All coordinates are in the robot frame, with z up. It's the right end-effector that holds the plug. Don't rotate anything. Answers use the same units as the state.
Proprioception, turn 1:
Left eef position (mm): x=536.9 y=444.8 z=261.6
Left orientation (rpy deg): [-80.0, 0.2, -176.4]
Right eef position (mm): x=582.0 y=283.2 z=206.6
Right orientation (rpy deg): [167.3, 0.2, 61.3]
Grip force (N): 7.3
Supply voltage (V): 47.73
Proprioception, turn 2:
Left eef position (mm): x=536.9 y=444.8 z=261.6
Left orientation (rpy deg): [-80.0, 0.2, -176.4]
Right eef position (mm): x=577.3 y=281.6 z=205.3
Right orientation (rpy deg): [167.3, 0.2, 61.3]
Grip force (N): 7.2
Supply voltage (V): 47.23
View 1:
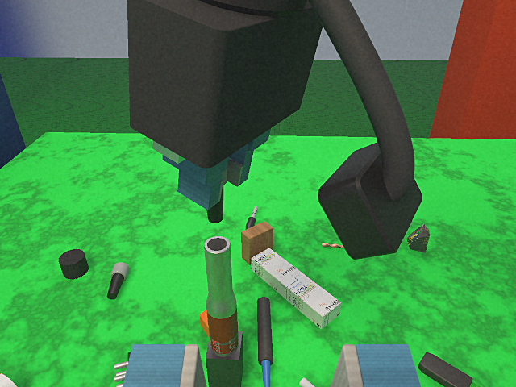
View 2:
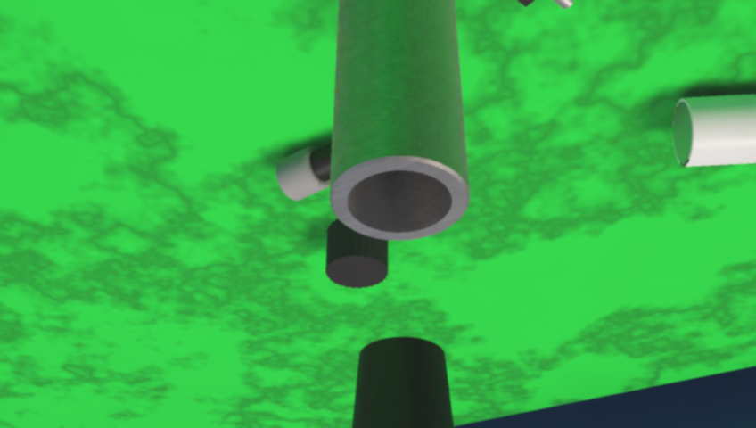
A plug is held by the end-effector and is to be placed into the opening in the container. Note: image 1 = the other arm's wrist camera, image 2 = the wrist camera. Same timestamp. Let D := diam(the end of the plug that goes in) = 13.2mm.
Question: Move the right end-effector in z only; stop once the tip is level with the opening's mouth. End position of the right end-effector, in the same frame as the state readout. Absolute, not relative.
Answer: x=577.3 y=281.6 z=182.8
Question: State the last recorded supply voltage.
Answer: 47.23 V
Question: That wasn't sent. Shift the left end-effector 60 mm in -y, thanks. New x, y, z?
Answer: x=536.9 y=384.8 z=261.6
